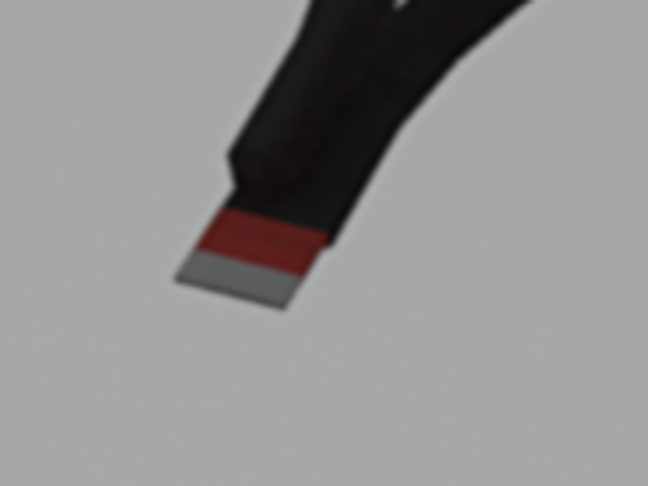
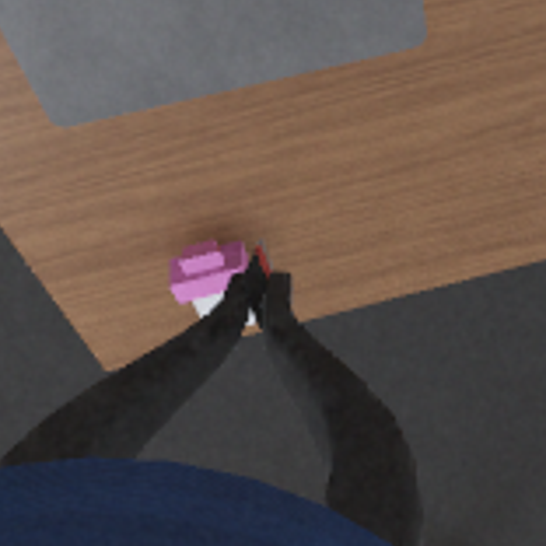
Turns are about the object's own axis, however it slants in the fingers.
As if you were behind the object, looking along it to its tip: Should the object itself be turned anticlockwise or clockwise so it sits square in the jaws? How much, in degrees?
18 degrees clockwise
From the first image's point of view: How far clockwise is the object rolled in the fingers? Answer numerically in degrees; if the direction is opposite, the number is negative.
18
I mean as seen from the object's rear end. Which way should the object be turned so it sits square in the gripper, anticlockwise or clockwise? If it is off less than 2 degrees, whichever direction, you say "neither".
clockwise
